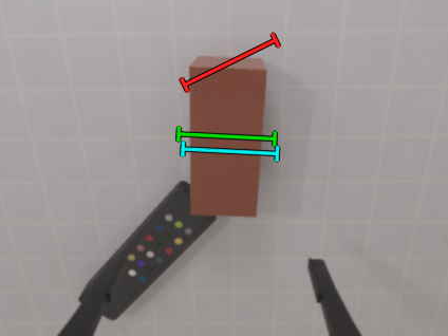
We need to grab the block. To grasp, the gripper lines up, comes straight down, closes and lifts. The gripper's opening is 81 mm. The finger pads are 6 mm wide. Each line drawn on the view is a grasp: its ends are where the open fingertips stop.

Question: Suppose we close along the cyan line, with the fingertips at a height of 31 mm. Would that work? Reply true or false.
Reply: true
